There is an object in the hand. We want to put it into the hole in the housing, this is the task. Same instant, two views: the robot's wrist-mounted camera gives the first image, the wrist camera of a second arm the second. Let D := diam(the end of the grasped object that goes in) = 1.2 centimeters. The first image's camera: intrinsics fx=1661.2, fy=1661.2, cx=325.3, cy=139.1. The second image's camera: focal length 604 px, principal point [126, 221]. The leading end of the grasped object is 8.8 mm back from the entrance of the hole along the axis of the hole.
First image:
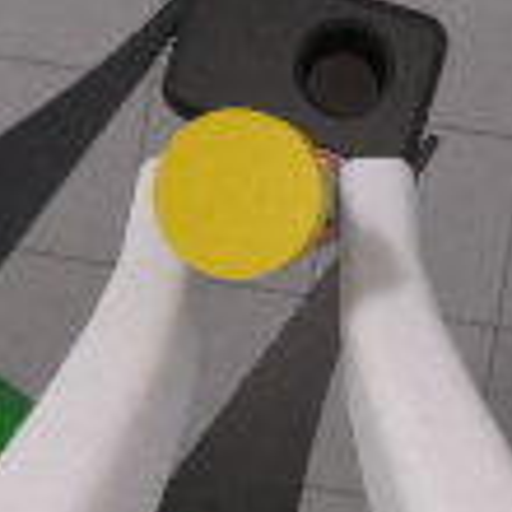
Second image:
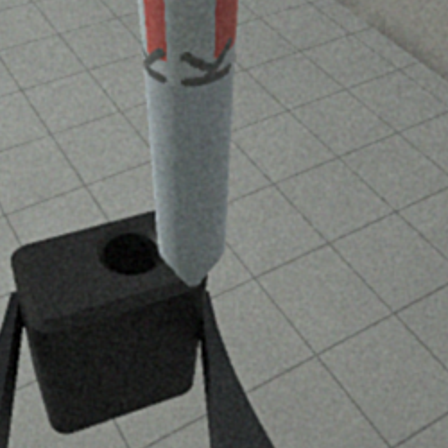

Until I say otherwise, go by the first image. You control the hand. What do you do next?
Swing the object's tail end 5.9 degrees right, pivoting on its tip. Shift the object 0.0200 m up in the image. Then guide it straight in.
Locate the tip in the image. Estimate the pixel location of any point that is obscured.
[342, 201]
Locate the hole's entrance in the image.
[344, 68]
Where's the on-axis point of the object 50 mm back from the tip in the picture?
[303, 198]
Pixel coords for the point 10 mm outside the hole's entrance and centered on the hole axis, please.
[345, 62]
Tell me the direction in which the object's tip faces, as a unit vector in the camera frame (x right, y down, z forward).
[0.10, 0.04, 0.99]
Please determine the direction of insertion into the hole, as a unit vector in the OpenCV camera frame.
[0.00, 0.04, 1.00]
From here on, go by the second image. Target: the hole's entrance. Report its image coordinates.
[131, 249]
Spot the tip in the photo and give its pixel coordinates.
[192, 279]
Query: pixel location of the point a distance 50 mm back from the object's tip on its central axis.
[188, 56]
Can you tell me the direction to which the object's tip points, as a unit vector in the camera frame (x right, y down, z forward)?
[0.09, 0.66, 0.74]
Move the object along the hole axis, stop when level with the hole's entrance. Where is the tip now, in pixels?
[189, 307]
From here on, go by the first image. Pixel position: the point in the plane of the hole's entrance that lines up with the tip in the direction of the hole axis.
[342, 201]
